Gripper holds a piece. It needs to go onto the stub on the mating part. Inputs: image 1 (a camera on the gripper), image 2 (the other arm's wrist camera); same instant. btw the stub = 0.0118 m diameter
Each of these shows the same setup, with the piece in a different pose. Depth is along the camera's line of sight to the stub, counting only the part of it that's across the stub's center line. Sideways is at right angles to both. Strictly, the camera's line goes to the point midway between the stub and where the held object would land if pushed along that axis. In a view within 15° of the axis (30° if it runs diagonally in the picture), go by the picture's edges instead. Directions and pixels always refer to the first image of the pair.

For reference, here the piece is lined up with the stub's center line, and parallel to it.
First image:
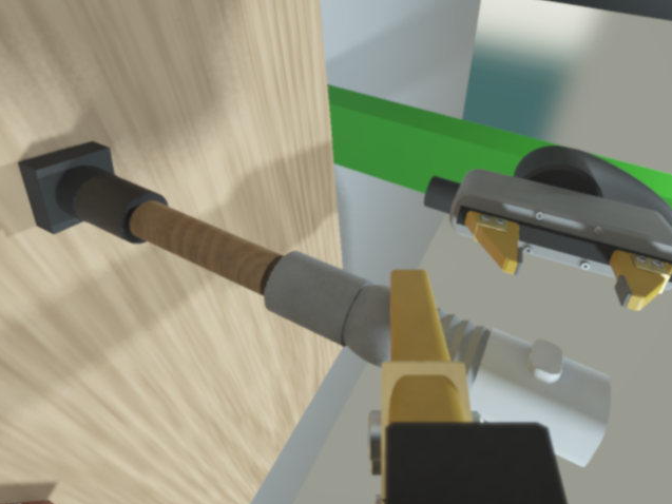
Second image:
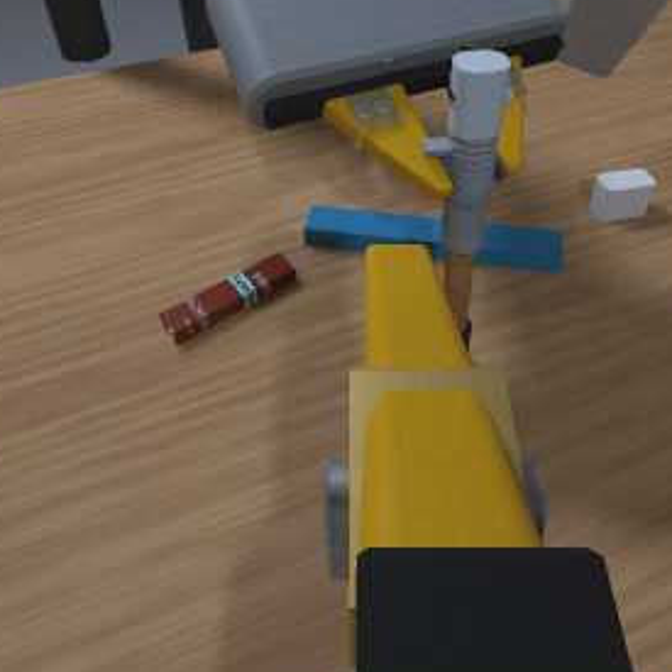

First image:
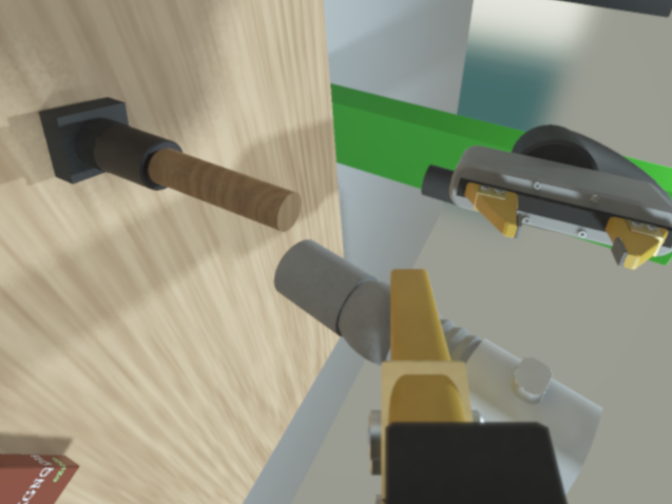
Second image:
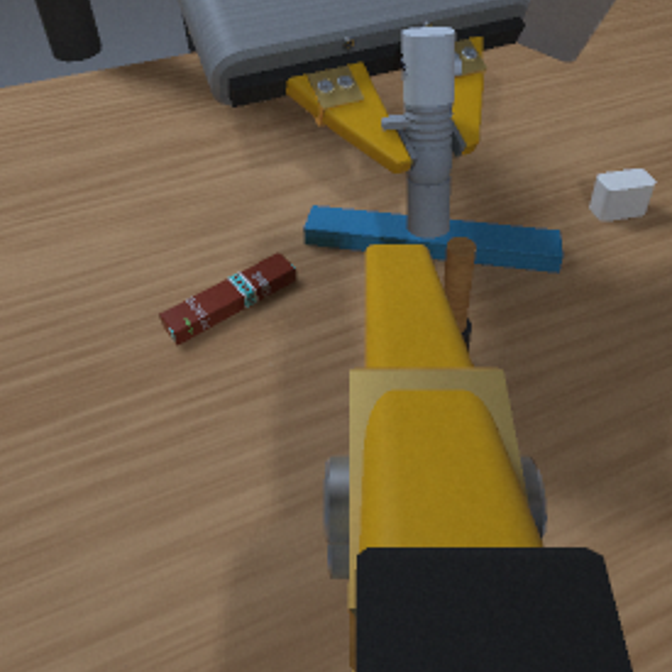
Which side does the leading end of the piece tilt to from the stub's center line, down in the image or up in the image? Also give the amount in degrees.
Up, 8 degrees

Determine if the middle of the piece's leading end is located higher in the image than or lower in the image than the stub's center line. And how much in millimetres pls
Lower, 13.3 mm

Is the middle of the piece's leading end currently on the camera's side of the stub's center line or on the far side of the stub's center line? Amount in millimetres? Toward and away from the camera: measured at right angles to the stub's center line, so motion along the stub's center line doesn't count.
Far side, 4.1 mm
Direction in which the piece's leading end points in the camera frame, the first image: [-0.80, -0.37, 0.48]

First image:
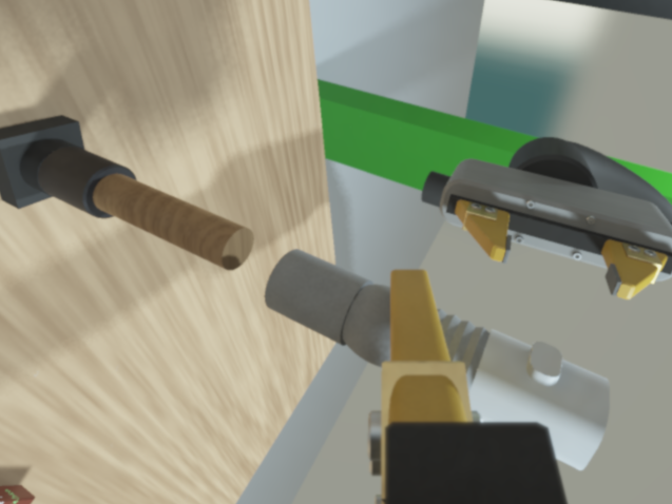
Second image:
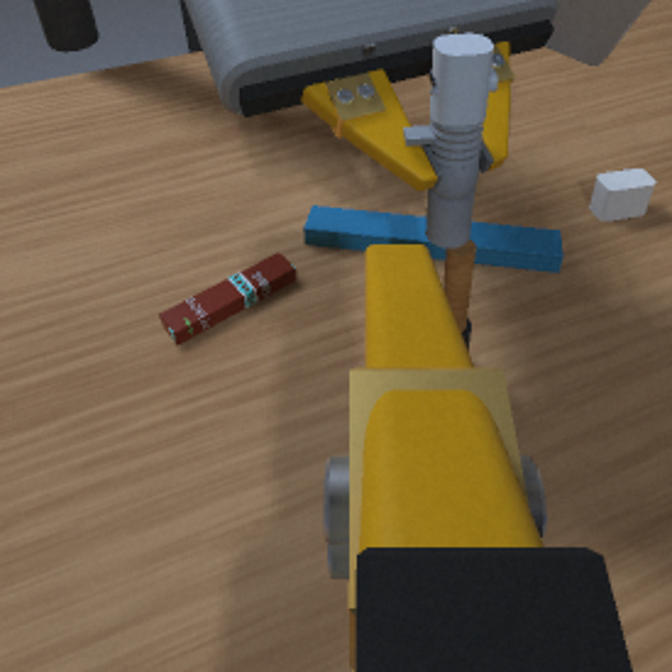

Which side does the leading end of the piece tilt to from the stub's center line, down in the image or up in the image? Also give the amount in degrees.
0 degrees

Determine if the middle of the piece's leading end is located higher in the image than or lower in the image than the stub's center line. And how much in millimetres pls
Lower, 1.9 mm

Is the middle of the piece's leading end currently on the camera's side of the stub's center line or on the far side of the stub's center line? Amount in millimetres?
Far side, 8.5 mm
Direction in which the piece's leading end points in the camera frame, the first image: [-0.89, -0.31, 0.33]

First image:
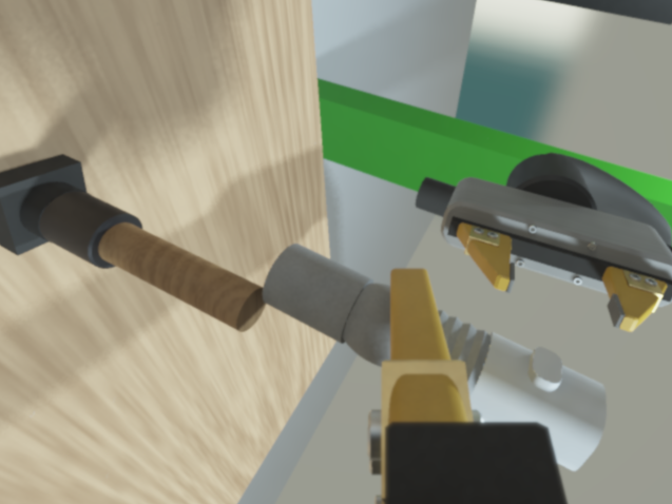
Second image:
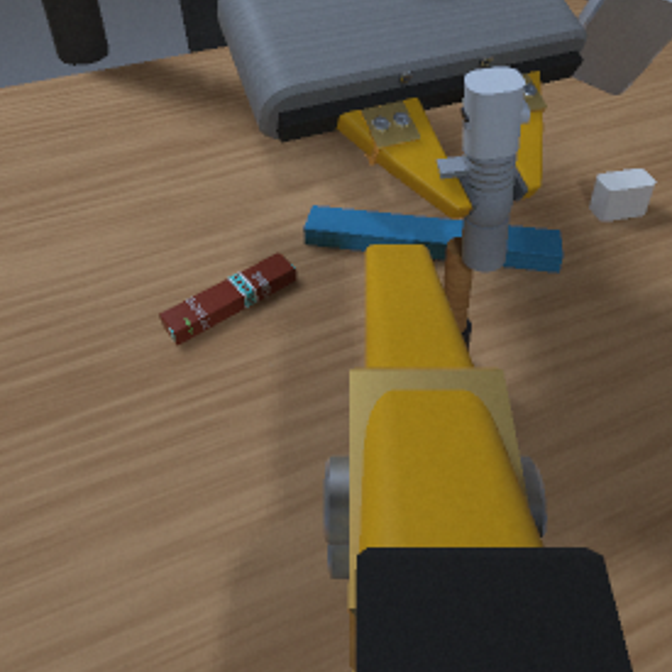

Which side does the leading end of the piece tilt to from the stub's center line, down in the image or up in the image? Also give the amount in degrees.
Up, 2 degrees

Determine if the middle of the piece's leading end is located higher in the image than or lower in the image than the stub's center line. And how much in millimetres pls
Higher, 11.2 mm

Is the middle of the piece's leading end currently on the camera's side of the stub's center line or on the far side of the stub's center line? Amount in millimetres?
Far side, 1.1 mm
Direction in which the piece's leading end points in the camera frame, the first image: [-0.89, -0.37, 0.25]

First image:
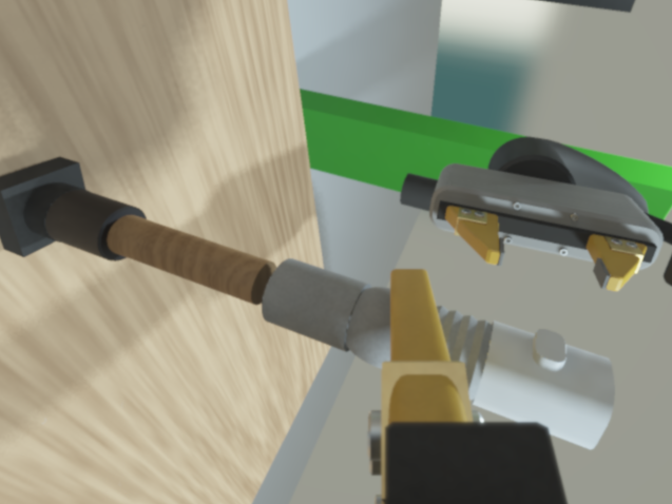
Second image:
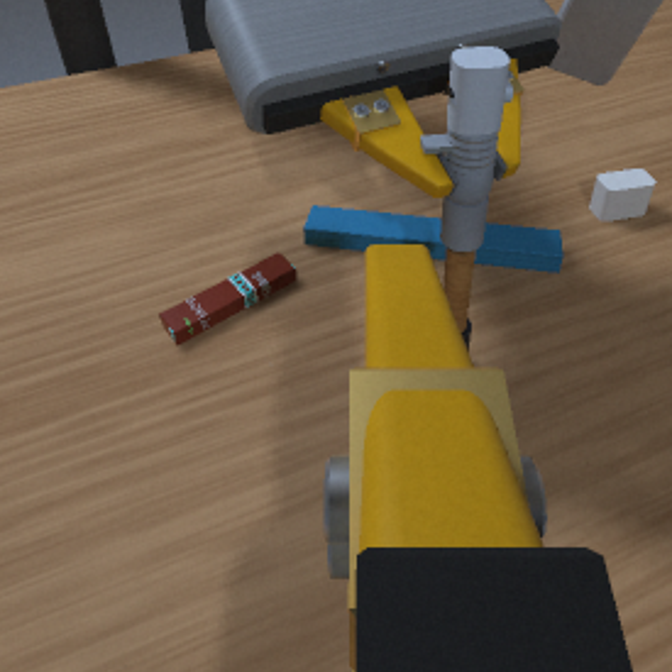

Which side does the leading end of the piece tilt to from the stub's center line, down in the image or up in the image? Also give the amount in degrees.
0 degrees

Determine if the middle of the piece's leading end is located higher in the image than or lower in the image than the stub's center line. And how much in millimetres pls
Lower, 0.2 mm

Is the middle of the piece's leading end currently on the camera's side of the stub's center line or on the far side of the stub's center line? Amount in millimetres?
Far side, 0.3 mm
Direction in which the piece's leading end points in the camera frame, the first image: [-0.93, -0.25, 0.26]
